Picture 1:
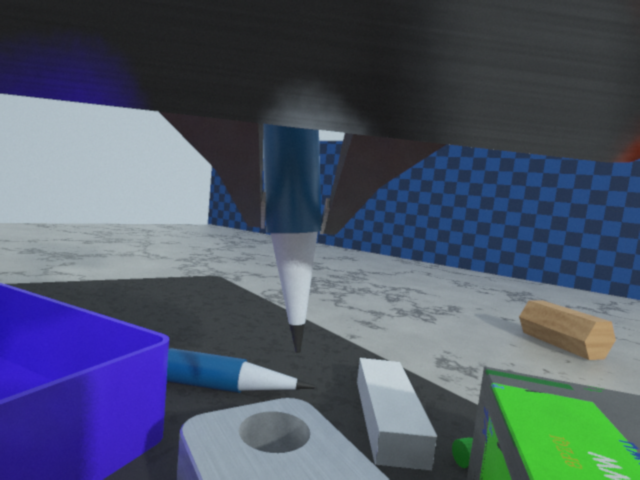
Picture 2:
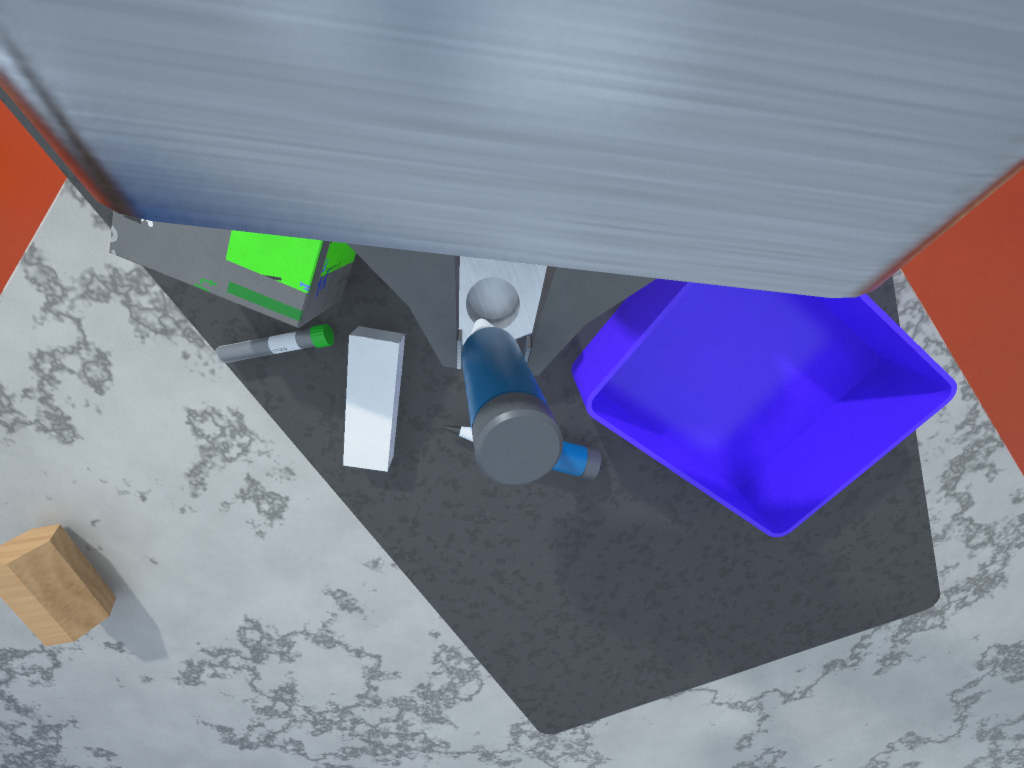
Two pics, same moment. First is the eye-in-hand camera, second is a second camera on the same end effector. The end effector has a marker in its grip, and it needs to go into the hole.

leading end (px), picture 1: (298, 351)
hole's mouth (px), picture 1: (274, 430)
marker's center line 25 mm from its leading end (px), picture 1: (295, 280)
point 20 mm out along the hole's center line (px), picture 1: (280, 376)
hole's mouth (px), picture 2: (492, 304)
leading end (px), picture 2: (479, 318)
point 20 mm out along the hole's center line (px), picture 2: (492, 315)
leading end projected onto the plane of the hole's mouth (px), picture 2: (481, 301)
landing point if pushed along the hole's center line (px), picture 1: (289, 432)

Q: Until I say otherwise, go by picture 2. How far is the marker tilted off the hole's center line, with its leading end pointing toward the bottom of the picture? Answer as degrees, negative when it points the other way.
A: -1

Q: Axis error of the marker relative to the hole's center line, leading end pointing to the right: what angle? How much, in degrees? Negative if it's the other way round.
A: -7
